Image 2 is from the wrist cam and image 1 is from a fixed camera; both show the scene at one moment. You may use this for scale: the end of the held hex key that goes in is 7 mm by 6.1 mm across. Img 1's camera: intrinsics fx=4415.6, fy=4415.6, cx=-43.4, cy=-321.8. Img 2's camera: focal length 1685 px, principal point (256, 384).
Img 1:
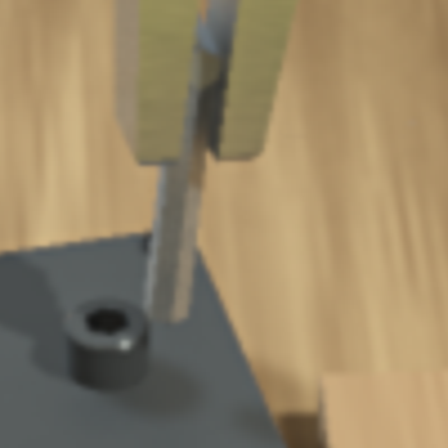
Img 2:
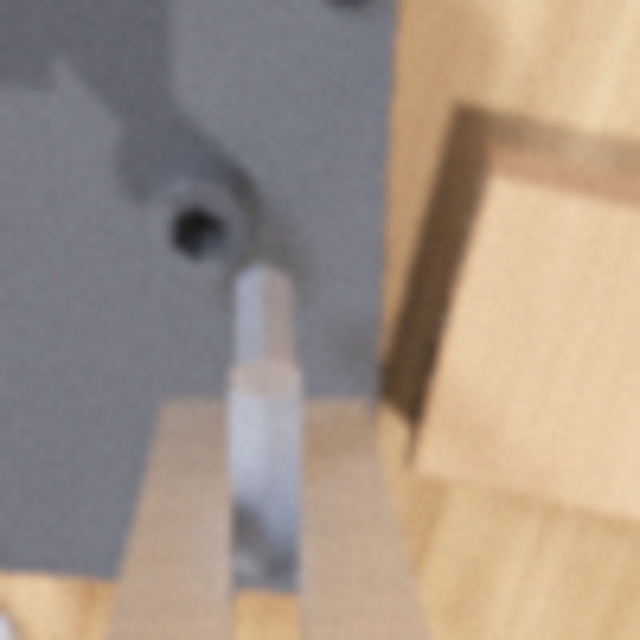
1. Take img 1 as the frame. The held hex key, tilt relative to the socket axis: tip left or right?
left
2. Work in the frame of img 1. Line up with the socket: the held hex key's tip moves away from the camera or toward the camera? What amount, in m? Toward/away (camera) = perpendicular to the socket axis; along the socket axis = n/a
away, 0.003 m
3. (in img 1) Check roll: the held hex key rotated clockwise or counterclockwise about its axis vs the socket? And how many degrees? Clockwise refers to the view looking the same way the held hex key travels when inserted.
Unclear from this view: probably between 18.0° clockwise and 11.0° counterclockwise. I'd look again from closer, or from another side.
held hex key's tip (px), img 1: (165, 313)
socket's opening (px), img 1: (107, 321)
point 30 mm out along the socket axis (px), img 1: (104, 159)
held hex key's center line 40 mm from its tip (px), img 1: (191, 90)
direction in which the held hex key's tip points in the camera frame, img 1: [-0.07, 0.89, 0.44]
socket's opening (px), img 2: (197, 234)
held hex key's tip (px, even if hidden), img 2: (263, 289)
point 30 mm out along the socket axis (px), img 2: (157, 368)
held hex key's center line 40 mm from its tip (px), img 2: (266, 490)
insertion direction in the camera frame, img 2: [0.11, -0.52, 0.85]
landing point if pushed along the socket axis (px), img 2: (266, 274)
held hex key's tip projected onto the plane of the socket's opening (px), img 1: (165, 332)
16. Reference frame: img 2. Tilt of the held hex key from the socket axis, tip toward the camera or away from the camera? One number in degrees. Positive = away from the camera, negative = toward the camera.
1.5
